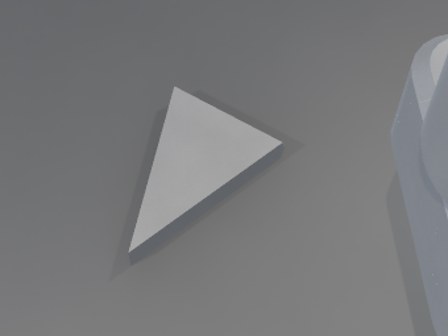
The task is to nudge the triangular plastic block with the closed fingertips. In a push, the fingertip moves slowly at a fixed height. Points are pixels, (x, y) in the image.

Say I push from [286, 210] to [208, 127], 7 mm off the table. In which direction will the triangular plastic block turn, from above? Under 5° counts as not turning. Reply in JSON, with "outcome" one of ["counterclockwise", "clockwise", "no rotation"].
{"outcome": "counterclockwise"}
